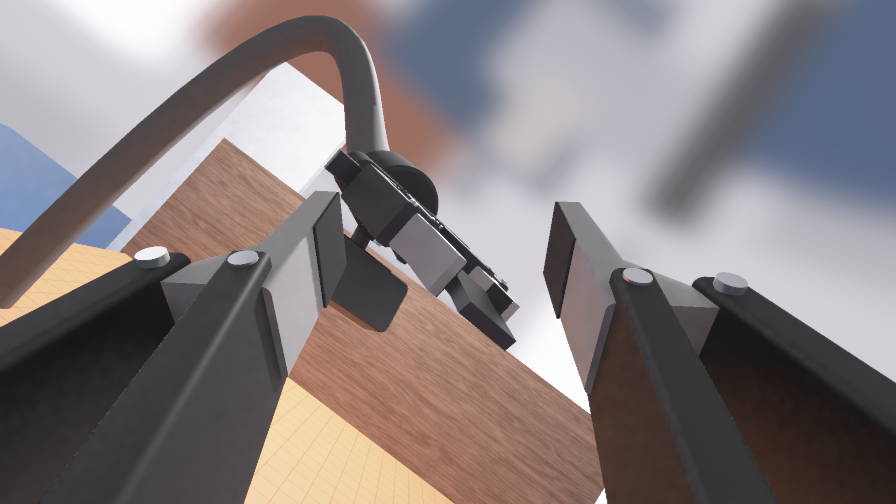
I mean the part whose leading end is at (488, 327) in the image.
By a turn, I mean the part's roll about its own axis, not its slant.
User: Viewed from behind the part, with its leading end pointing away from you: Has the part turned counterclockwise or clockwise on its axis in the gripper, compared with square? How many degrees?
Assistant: Counterclockwise, 2°
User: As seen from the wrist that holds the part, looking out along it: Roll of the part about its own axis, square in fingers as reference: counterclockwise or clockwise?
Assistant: Counterclockwise
